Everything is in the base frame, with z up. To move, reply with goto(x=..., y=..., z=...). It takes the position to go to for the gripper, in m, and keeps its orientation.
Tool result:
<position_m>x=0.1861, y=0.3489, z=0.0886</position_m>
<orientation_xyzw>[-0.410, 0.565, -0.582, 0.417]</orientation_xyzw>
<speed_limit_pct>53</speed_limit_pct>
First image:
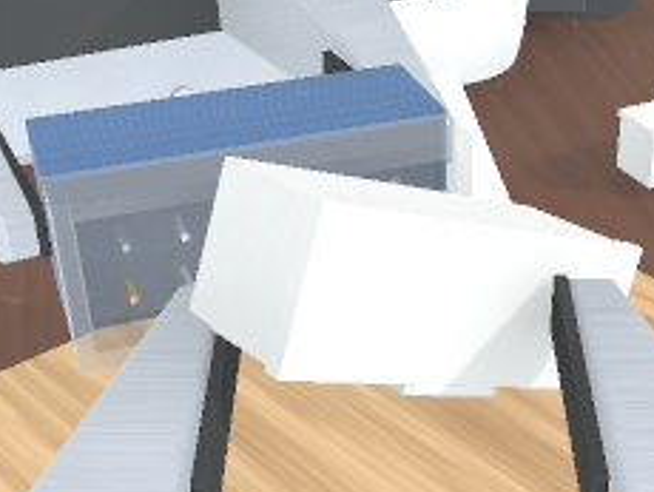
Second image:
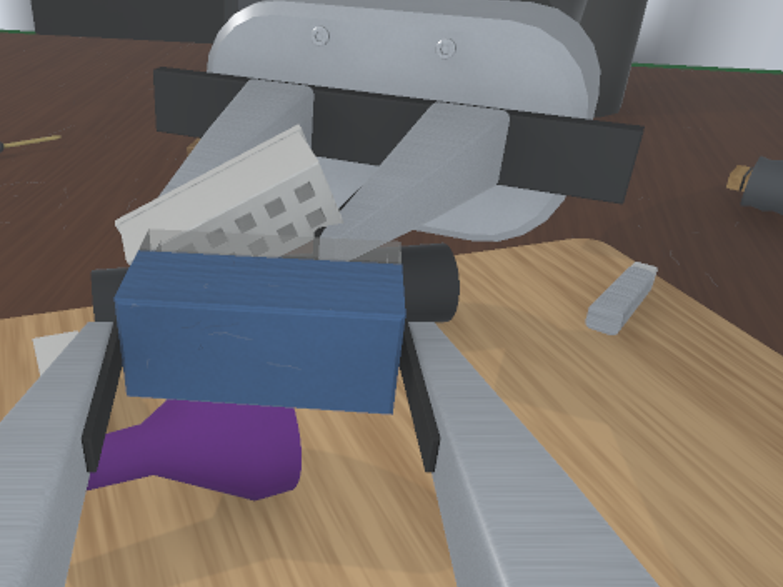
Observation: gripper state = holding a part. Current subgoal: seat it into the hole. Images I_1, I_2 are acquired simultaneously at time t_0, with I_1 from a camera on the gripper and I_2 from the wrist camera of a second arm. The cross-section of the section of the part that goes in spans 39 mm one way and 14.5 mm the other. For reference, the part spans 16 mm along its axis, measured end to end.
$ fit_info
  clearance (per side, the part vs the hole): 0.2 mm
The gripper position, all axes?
x=0.1861, y=0.3489, z=0.0886
